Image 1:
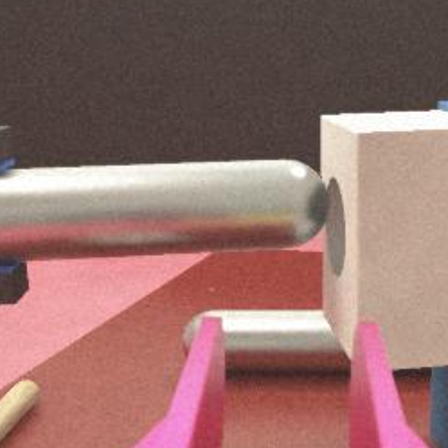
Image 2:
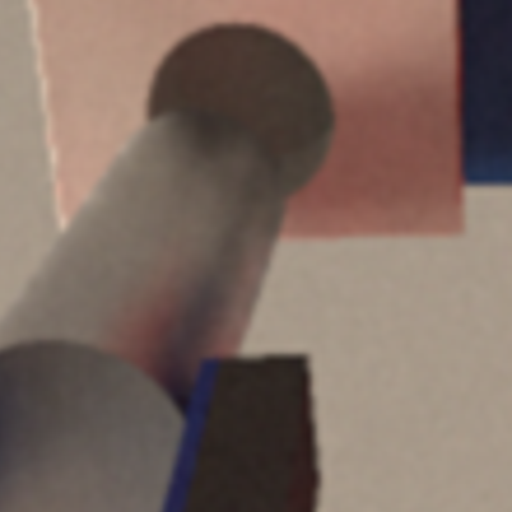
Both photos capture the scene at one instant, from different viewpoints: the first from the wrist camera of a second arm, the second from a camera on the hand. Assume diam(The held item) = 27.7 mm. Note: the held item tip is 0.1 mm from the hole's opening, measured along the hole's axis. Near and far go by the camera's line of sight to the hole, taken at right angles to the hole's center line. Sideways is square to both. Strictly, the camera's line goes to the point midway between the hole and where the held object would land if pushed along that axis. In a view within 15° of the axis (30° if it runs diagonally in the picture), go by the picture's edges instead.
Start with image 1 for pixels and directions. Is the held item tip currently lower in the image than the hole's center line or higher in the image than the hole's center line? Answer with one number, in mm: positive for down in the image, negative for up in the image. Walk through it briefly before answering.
Tip at [328, 202], hole at [334, 227]
Gap along the axis ≈ 0.1 mm
Pushed straight in, it lands at [328, 202]
Its miss has a component of 24.7 px up in the image
Scale that way ≈ 3.26 px/mm
Offset = 24.7 / 3.26 = 7.6 mm
Final answer: -7.6
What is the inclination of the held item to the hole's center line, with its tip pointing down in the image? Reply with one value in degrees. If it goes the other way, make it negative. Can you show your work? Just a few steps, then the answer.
Tip at [328, 202]
50 mm back along its center line: [166, 209]
If it were straight, that would be at [167, 211]
The difference has a component of 1.8 px up in the image
At about 3.29 px/mm, that's 1.8 / 3.29 = 0.5 mm
Its back end leans asin(0.5 / 50) = 1° that way, so its tip points down in the image
Final answer: 1
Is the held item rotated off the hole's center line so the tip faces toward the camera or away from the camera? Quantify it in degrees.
Toward, 1°
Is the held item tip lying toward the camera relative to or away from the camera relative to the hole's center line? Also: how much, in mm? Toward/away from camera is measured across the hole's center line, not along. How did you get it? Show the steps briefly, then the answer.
Image 1: tip at [328, 202], hole at [334, 227]
Image 2: tip at [210, 174], hole at [241, 117]
Let g be the gap along the axis, d the offset away from image 1's camera, and s the offset downward in image 1
s ≈ -7.6 mm
In image 1 it looks 1.7 mm out along the axis: 0.98 g + 0.2 d = 1.7
In image 2 it looks -0.2 mm across the axis (right is positive): 0.68 d + 0.73 s = -0.2
Solving: g = 0.1 mm, d = 7.9 mm
Final answer: Away, 7.9 mm
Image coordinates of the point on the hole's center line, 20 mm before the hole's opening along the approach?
[269, 230]
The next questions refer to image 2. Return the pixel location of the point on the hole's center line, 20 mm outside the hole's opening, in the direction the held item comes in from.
[225, 148]
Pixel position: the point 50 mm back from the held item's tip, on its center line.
[157, 277]
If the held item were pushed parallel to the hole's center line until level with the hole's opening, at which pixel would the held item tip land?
[210, 173]
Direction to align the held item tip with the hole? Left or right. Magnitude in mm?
Right, 0.2 mm
